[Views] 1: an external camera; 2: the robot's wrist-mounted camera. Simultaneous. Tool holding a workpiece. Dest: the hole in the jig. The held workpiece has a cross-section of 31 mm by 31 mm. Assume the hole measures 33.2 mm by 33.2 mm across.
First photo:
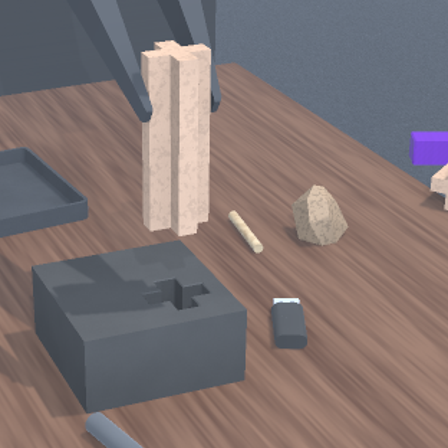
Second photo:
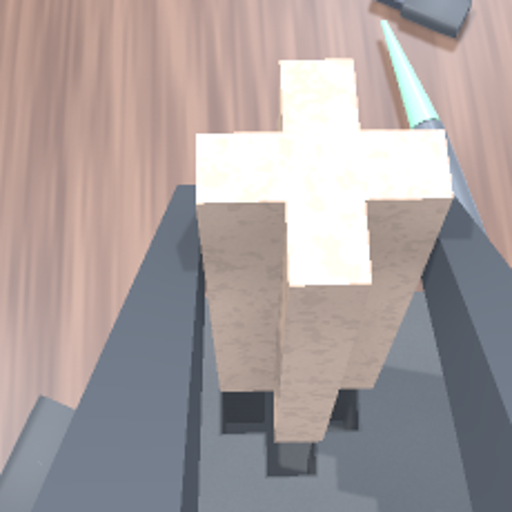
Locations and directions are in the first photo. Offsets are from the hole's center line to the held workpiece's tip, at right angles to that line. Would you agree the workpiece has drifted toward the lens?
No
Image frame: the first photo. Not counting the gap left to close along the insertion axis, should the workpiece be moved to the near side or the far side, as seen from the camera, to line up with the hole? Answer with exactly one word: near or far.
near
